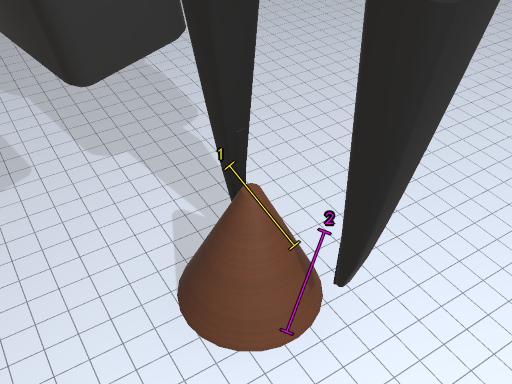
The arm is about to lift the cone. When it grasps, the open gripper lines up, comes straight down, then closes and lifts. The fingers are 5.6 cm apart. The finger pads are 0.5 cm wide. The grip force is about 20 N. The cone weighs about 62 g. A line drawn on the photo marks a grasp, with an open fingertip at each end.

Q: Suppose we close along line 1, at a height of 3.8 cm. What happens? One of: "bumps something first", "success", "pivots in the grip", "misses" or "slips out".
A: slips out
